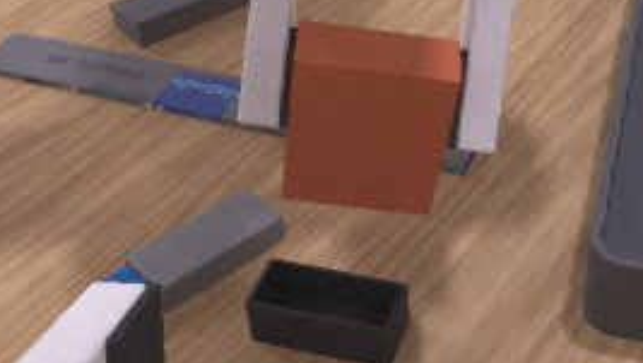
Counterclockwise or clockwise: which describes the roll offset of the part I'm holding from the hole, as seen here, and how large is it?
Counterclockwise, 16°.
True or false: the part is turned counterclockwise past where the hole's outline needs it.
True
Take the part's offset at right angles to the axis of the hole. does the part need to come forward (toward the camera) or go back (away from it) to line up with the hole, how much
forward, 1.6 mm
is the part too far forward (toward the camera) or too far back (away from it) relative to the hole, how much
too far back, 1.6 mm
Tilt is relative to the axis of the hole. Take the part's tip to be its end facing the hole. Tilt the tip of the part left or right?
Right
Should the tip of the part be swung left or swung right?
It should be swung right.
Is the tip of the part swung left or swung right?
It's swung left.
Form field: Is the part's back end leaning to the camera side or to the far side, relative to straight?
The back end leans 7° to the camera side.
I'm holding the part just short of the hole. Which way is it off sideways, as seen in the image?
Right.
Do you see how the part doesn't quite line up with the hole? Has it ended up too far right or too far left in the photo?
It's ended up too far right.
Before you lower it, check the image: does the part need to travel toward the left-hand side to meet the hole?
Yes
